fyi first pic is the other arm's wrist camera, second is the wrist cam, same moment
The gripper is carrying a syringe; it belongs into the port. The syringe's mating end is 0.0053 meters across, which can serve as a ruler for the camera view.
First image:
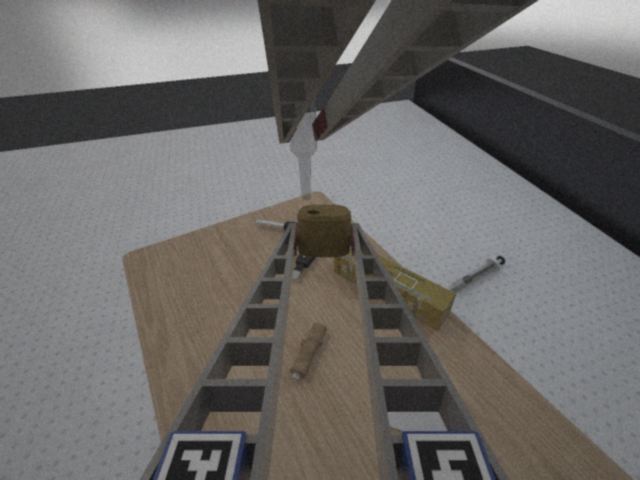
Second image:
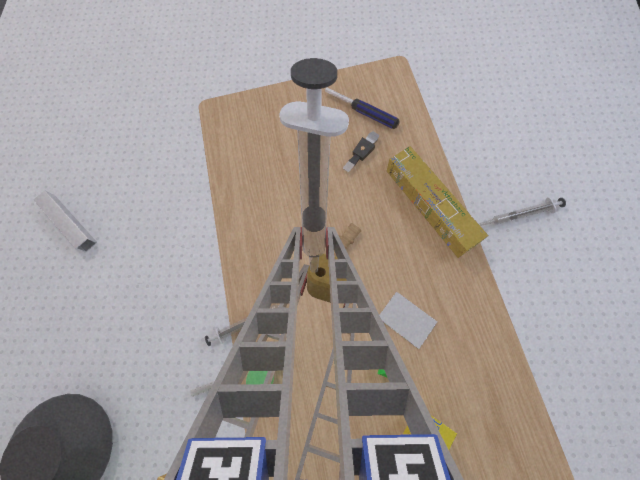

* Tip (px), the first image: (306, 198)
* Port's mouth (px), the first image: (313, 212)
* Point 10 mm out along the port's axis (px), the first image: (313, 190)
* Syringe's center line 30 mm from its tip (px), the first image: (302, 126)
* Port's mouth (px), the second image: (320, 272)
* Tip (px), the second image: (314, 269)
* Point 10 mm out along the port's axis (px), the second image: (321, 262)
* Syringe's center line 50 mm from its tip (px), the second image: (314, 209)
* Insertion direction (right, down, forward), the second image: [-0.05, 0.58, 0.82]
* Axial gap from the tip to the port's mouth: 7.3 mm
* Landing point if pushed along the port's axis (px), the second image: (313, 275)
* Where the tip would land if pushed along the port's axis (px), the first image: (306, 214)

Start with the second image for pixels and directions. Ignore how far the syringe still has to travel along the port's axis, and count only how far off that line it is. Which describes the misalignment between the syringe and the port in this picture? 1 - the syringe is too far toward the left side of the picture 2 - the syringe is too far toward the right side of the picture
1

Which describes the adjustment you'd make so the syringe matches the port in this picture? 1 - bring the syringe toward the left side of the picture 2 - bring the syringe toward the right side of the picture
2

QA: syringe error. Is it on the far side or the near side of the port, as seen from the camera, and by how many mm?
Near side, 2.7 mm

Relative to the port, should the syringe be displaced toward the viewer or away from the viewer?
Away from the viewer

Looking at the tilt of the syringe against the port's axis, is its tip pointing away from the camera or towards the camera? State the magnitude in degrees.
0°

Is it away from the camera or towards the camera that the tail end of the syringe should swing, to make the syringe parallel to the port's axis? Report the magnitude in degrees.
0°
